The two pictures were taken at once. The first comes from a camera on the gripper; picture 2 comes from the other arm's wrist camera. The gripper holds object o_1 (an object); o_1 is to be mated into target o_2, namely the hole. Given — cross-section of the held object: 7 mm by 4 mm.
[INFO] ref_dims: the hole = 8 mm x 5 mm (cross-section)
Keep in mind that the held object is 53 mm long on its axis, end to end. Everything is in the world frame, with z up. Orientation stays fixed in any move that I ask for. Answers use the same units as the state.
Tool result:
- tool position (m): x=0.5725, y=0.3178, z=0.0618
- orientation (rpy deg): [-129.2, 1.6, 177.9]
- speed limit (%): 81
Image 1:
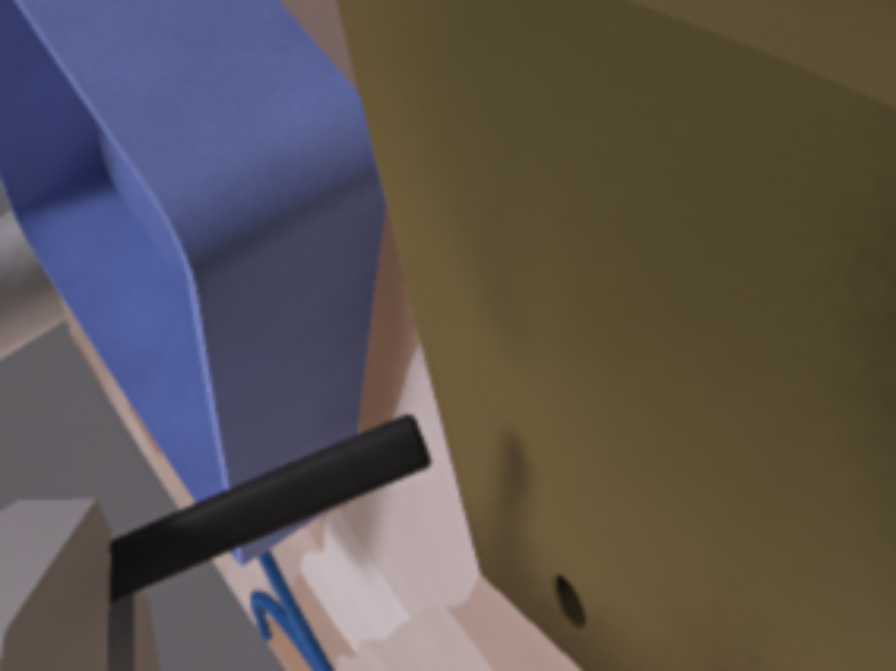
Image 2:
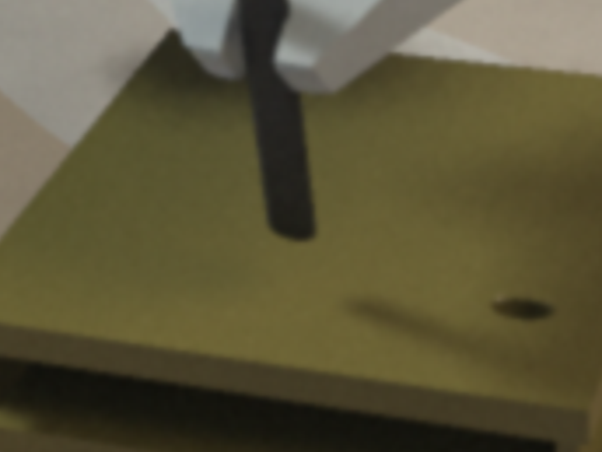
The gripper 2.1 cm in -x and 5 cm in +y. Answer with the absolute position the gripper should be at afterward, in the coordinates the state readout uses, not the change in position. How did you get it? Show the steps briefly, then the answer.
Now at x=0.5725, y=0.3178, z=0.0618
Move by x=-0.0210, y=0.0500, z=0.0000
x: 0.5725 - 0.0210 = 0.5515
y: 0.3178 + 0.0500 = 0.3678
z: 0.0618 + 0.0000 = 0.0618
So: x=0.5515, y=0.3678, z=0.0618
